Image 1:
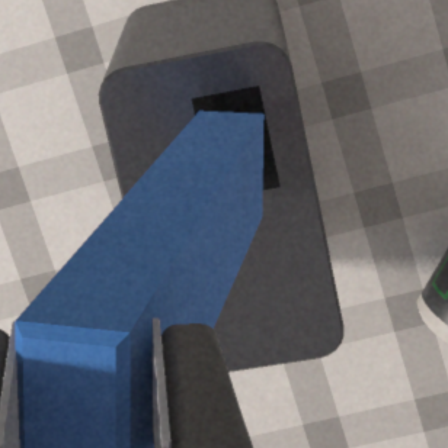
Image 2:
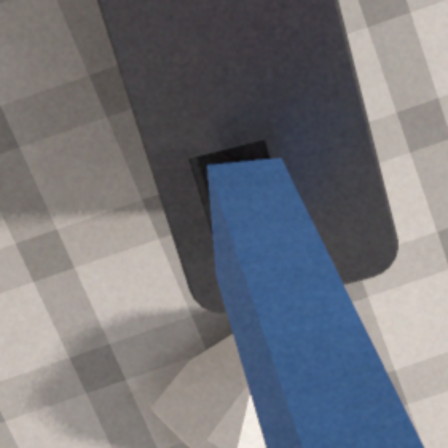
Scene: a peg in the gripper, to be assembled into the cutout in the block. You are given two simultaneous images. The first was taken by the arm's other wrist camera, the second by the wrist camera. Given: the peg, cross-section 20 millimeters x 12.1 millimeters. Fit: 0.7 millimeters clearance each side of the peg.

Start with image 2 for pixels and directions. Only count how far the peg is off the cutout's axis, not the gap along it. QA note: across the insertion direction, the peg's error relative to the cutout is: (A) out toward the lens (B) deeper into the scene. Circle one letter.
A
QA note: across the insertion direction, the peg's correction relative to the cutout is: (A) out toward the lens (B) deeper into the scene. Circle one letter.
B
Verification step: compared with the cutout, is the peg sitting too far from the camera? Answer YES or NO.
NO
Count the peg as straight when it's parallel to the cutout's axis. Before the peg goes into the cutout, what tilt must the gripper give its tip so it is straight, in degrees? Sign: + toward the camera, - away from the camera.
-3.2°
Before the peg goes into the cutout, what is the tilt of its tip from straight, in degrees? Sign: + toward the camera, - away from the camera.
+3.2°
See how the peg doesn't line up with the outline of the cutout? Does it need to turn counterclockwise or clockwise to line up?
counterclockwise
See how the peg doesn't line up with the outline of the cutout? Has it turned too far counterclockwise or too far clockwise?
clockwise
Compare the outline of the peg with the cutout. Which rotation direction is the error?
Clockwise
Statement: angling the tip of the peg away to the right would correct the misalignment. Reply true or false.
true
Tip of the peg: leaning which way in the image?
Left
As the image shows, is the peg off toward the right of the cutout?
Yes
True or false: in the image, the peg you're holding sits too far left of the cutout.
False
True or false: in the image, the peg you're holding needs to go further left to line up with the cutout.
True
